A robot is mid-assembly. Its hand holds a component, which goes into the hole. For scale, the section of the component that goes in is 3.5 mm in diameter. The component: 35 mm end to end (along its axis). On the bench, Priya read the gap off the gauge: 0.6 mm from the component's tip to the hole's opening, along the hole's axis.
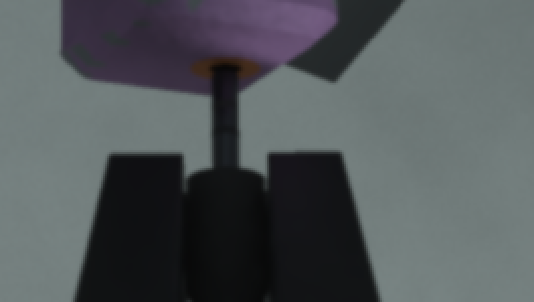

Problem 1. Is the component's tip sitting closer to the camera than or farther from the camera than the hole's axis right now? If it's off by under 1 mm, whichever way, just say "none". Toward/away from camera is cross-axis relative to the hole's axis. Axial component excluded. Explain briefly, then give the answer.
Tip at [224, 72], hole at [225, 68]
Gap along the axis ≈ 0.6 mm
Pushed straight in, it lands at [224, 68]
Its miss has a component of 0.5 px closer to the camera
Scale that way ≈ 2.64 px/mm
Offset = 0.5 / 2.64 = 0.2 mm
Final answer: none
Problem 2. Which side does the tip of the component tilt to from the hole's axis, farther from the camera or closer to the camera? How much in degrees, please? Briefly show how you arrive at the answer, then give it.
If it were straight, the component would be seen about 71° from end-on
It's seen about 65° from end-on
Its rear end leans 71 - 65 = 6° closer to the camera, so its tip points farther from the camera
Final answer: Farther, 6 degrees
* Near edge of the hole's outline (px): [225, 63]
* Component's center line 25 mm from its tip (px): [226, 268]
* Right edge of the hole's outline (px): [242, 68]
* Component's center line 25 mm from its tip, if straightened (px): [226, 273]
